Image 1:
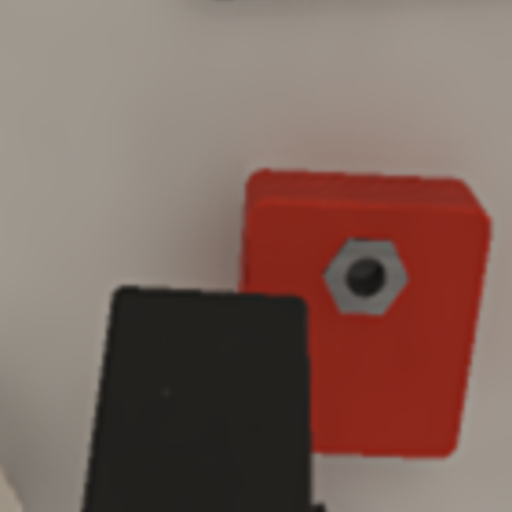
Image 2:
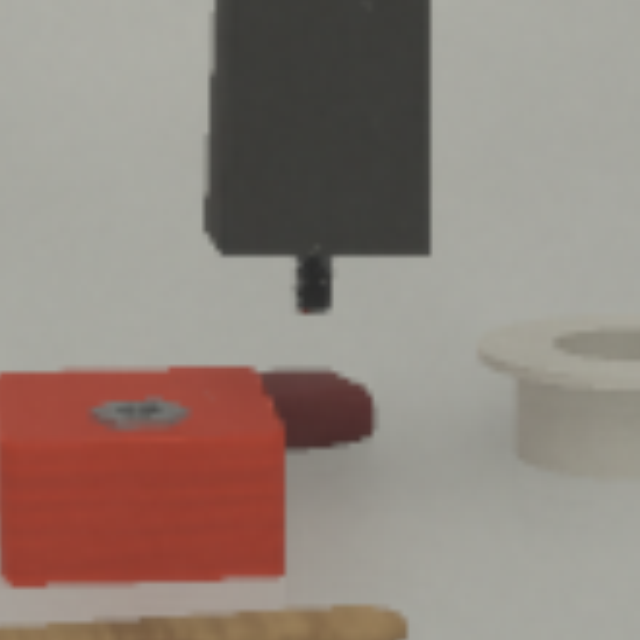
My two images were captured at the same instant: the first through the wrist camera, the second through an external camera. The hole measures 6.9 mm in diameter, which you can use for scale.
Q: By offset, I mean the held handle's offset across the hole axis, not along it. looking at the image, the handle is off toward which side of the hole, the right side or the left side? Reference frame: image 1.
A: the left side
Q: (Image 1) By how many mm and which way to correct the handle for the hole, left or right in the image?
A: 28.0 mm right
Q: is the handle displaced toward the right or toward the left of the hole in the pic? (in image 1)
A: toward the left
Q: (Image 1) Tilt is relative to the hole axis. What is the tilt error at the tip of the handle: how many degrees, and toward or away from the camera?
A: 2° toward the camera
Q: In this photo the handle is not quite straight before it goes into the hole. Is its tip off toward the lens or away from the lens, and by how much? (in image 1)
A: Toward the lens, 2°
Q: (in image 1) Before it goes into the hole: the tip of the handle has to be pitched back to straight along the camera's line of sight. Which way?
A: Away from the lens
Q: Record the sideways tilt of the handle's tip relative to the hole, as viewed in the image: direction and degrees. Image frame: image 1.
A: Right, 2°
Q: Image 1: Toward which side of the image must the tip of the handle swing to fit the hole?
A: Left
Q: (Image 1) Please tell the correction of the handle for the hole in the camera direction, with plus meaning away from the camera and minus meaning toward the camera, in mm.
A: -3.9 mm
